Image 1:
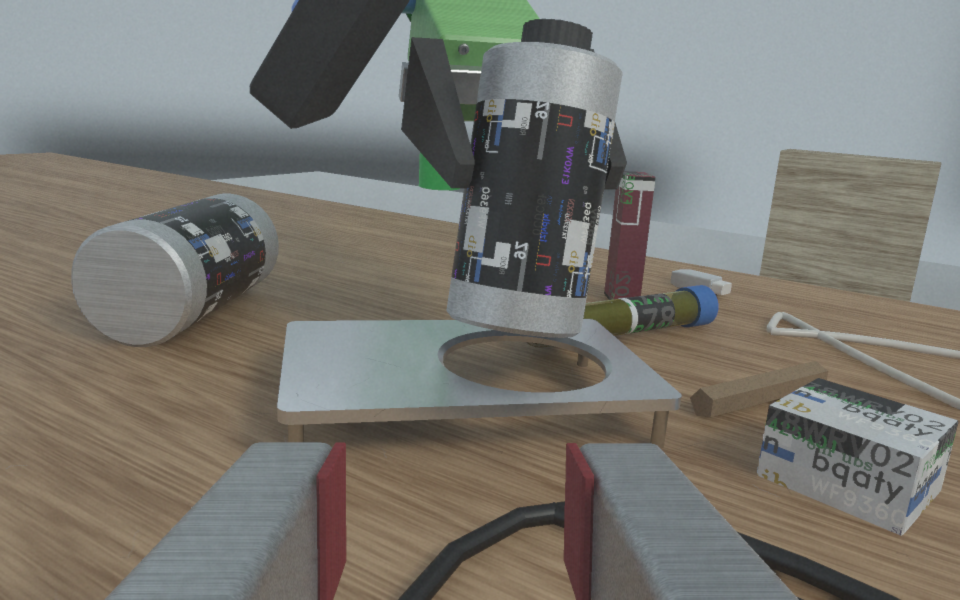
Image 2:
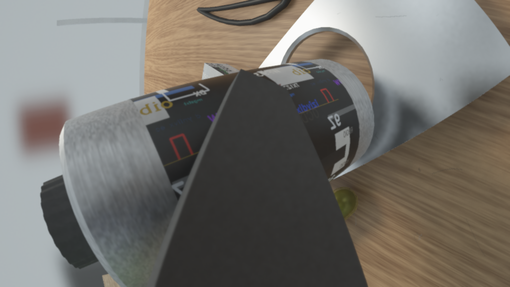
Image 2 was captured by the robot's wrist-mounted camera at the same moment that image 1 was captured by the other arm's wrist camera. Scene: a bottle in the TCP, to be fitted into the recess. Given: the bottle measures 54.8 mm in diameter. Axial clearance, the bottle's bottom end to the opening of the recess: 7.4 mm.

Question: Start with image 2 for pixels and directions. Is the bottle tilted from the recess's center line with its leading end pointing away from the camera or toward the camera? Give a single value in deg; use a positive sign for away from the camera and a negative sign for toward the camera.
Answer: -1
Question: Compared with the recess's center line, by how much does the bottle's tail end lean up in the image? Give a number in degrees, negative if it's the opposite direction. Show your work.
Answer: Leading end at (326, 114)
50 mm back along its center line: (244, 148)
If it were straight, that would be at (242, 120)
The difference has a component of 28.3 px down in the image
At about 2.76 px/mm, that's 28.3 / 2.76 = 10.3 mm
Its tail end leans asin(10.3 / 50) = 12° that way, so its leading end points up in the image
Answer: -12
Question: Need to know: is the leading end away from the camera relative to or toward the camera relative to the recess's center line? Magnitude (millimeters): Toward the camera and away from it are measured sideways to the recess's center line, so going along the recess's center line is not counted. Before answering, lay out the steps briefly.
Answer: Image 2: leading end at (326, 114), recess at (318, 86)
Image 1: leading end at (512, 325), recess at (524, 357)
Let g be the gap along the axis, d the offset away from image 2's camera, and s the offset downward in image 2
s ≈ 14.3 mm
In image 2 it looks -4.7 mm out along the axis: 0.6 g + 0.79 d - 0.07 s = -4.7
In image 1 it looks 12.7 mm out along the axis: 0.94 g - 0.1 d + 0.33 s = 12.7
Solving: g = 7.4 mm, d = -10.3 mm
Answer: 10.3 mm toward
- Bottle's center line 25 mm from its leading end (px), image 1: (522, 263)
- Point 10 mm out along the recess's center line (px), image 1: (526, 333)
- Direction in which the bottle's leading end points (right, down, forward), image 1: [-0.15, 0.99, 0.08]
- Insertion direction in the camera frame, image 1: [-0.06, 0.96, 0.27]
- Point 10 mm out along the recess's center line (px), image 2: (306, 85)
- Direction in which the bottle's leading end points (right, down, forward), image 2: [0.78, -0.33, 0.53]
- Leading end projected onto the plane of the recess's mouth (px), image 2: (334, 113)
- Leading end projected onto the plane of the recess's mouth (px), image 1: (511, 342)
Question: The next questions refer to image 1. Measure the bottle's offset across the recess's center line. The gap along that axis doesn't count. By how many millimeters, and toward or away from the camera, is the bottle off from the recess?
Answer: 16.7 mm away from the camera.
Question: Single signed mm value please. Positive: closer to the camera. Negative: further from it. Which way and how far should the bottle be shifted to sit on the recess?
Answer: 16.7
